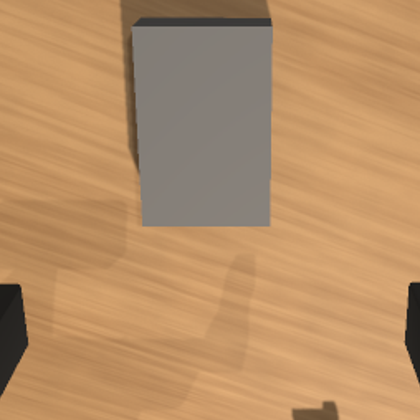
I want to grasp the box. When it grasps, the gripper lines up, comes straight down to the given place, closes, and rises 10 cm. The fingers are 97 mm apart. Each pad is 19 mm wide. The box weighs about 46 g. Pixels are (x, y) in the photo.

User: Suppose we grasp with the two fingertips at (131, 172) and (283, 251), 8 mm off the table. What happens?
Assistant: It slips out as the fingers close.
